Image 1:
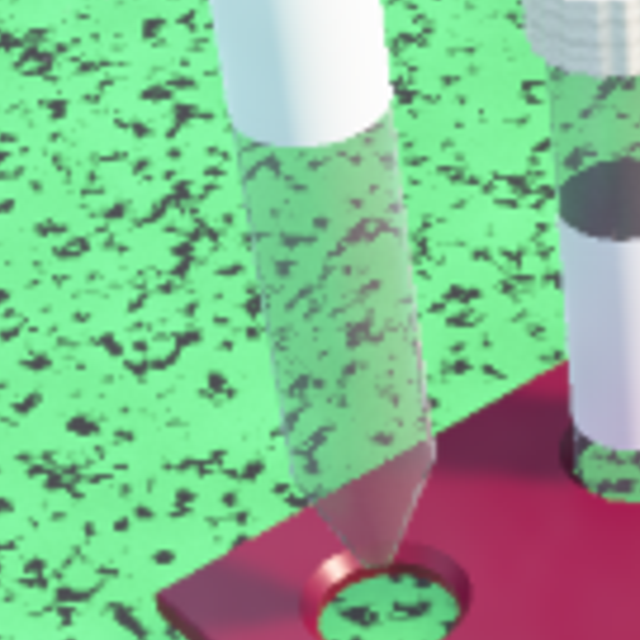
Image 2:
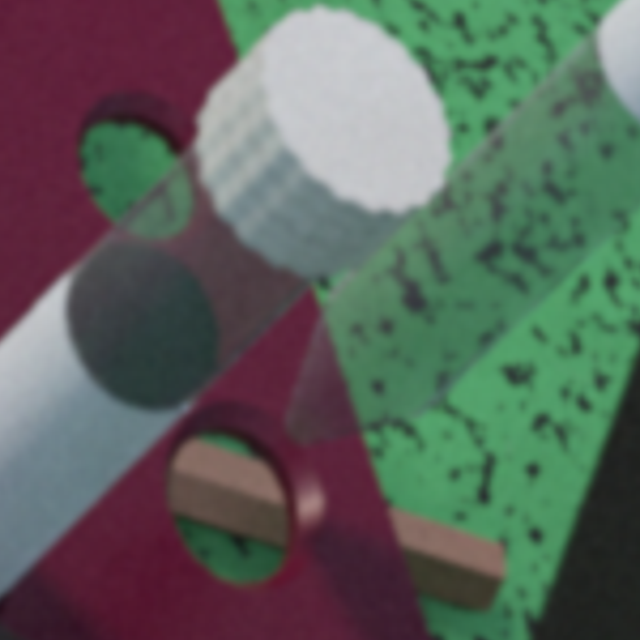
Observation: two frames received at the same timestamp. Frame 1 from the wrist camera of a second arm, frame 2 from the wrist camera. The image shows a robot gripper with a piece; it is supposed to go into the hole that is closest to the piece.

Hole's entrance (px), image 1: [385, 598]
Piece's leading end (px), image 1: [376, 557]
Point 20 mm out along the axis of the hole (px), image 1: [364, 454]
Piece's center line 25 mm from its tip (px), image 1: [348, 367]
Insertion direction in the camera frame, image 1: [0.09, 0.70, 0.71]
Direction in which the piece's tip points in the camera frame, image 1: [0.09, 0.70, 0.71]
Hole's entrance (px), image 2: [245, 492]
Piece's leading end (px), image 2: [300, 426]
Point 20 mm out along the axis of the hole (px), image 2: [369, 371]
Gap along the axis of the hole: 8 mm
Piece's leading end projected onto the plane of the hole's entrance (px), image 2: [252, 473]
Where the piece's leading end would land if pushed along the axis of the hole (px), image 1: [384, 612]
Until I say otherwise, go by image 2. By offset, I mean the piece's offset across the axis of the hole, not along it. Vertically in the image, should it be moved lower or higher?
Lower
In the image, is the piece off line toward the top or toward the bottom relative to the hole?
Toward the top
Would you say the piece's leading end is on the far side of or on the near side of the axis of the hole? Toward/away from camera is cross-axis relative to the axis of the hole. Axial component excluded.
Far side
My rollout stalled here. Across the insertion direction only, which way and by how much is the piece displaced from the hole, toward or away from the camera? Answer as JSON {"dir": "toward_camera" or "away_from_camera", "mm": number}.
{"dir": "away_from_camera", "mm": 2}
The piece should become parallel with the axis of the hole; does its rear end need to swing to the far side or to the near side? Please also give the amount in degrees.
0 degrees
